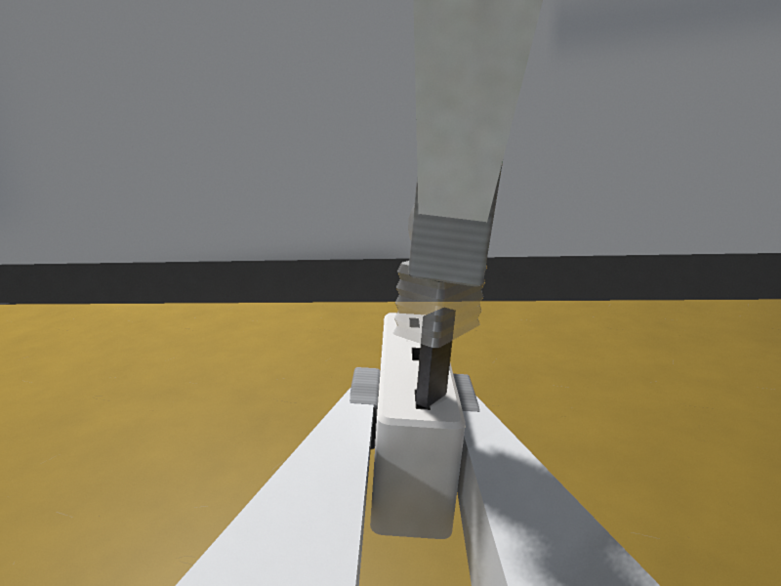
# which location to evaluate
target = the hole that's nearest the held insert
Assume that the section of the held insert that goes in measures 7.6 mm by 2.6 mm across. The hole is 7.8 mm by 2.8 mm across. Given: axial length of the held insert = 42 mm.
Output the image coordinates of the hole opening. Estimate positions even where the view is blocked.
(422, 399)
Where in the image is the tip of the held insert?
(431, 399)
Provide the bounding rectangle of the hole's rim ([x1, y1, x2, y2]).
[414, 389, 430, 410]
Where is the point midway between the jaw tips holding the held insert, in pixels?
(452, 253)
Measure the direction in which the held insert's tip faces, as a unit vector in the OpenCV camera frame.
[-0.06, 0.96, 0.28]
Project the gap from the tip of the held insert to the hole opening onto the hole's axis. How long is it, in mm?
0 mm
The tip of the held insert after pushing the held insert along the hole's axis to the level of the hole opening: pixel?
(431, 399)
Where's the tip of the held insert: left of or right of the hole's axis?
right
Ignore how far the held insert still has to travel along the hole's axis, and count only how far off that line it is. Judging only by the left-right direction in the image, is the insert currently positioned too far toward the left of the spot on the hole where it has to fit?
No
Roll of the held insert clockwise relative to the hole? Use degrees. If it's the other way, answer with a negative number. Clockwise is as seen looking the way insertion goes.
35.6
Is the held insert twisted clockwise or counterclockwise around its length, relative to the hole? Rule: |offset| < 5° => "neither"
clockwise
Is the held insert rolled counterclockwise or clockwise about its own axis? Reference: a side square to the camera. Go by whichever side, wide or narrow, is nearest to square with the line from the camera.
clockwise
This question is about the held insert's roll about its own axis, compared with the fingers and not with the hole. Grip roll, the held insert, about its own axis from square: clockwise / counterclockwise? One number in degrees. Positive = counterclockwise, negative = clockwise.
-24.9
